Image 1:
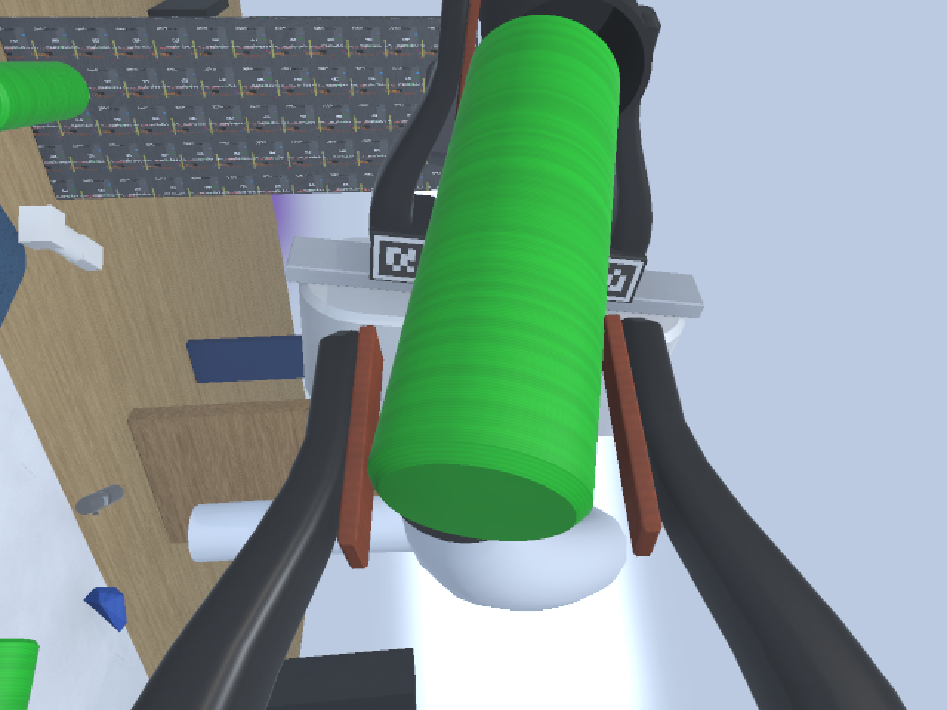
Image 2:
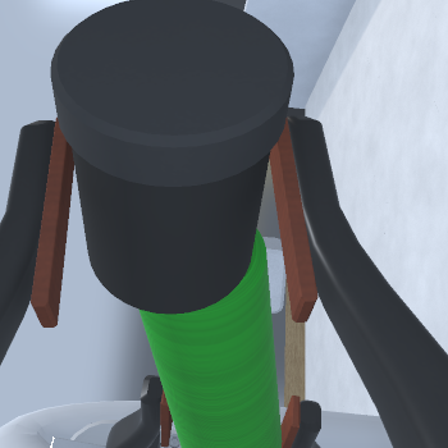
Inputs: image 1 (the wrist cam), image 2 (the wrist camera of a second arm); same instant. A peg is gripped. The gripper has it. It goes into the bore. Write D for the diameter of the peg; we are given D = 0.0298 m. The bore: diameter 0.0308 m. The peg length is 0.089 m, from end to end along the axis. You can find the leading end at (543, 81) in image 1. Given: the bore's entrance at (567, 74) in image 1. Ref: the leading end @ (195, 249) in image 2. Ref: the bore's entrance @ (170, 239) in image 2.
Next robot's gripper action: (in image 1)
Swing the peg's rear end 11 degrees right and 3 degrees closer to the camera, pivoting on its leading end. Move the peg 4.8 mm right and 2.1 mm farther from the camera. Then slide it straight in.
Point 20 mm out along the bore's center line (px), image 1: (578, 133)
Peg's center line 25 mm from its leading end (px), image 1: (530, 168)
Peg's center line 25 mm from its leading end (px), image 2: (208, 320)
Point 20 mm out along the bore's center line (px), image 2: (169, 291)
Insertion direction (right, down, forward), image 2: [0.02, -0.71, -0.70]
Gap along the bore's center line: 3.8 mm
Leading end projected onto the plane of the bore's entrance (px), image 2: (195, 239)
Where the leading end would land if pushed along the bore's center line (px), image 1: (542, 70)

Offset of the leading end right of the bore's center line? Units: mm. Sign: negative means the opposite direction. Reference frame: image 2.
5.2

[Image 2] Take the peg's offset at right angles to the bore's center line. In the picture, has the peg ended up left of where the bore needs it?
No
